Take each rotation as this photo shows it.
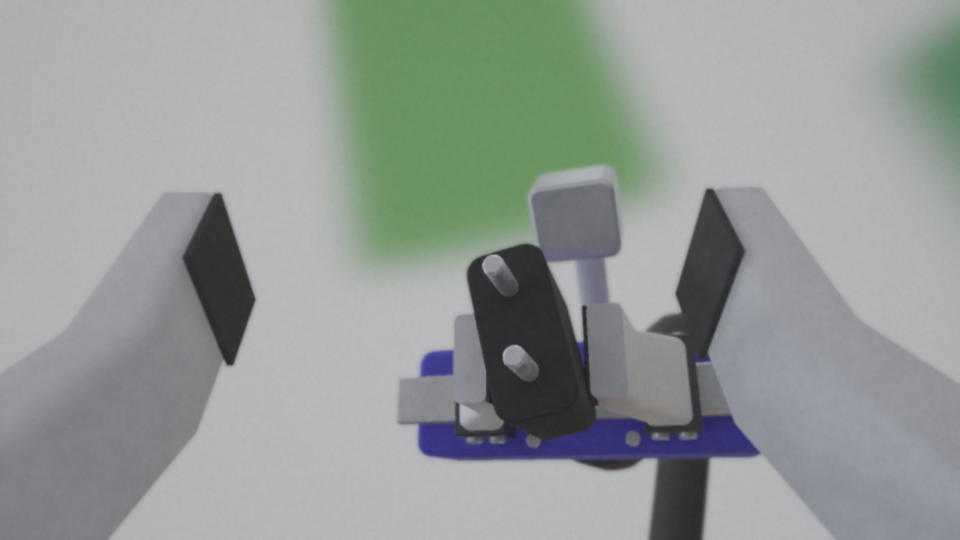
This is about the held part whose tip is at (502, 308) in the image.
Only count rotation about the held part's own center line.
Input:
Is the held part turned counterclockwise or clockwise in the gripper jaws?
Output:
Counterclockwise
